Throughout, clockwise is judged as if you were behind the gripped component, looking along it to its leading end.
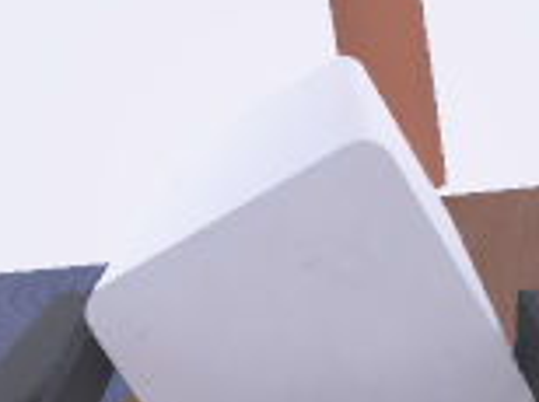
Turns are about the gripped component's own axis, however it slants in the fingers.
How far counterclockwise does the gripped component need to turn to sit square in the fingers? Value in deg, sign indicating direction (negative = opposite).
-30
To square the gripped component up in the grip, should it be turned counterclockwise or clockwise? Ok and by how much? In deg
30° clockwise
